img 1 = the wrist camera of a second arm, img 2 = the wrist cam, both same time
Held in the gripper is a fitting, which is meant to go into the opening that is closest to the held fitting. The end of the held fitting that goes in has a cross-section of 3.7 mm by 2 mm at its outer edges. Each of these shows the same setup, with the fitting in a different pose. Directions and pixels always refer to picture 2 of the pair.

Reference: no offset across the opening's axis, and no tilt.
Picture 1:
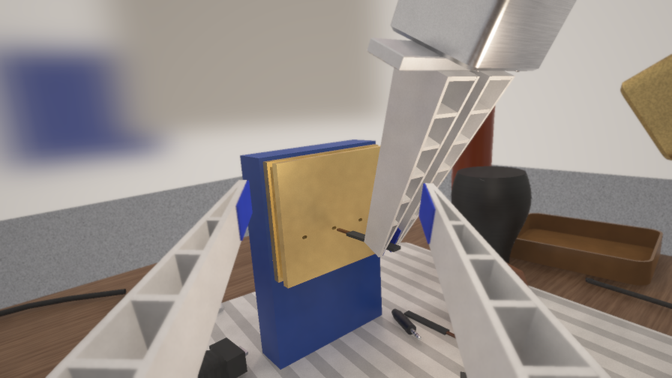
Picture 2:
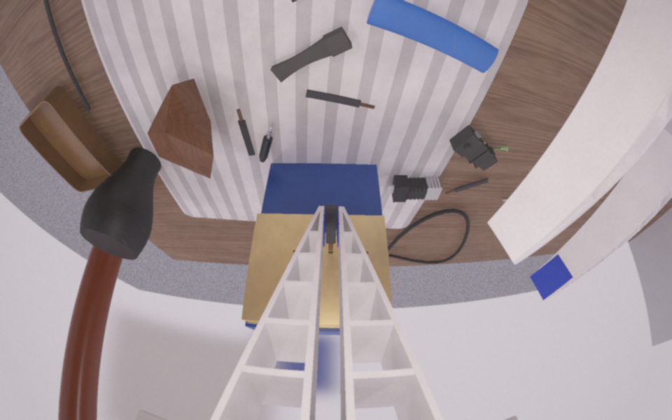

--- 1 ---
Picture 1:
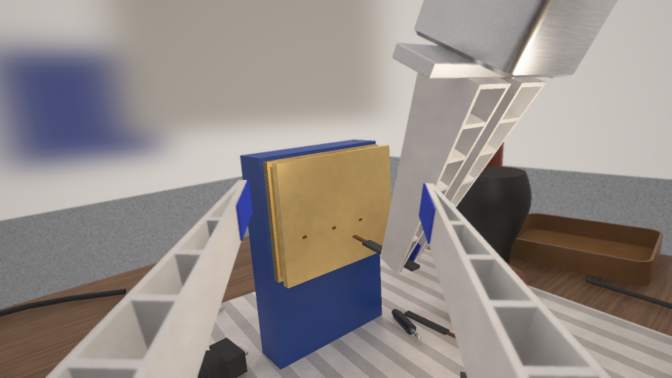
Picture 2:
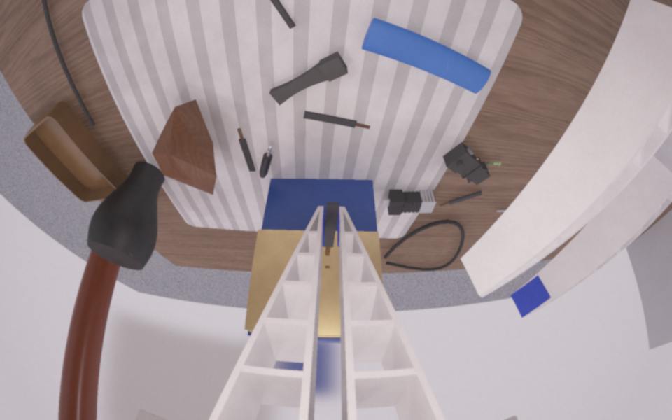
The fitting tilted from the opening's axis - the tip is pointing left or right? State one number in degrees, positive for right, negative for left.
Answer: -3.3

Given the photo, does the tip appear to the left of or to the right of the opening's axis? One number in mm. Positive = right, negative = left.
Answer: 0.0

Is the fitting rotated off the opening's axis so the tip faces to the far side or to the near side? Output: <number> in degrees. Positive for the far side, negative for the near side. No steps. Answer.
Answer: -5.2

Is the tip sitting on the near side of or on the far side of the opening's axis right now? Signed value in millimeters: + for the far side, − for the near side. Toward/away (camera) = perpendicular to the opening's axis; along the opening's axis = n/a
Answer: 1.1
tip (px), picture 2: (327, 254)
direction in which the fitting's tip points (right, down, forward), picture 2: [-0.07, 0.62, 0.78]
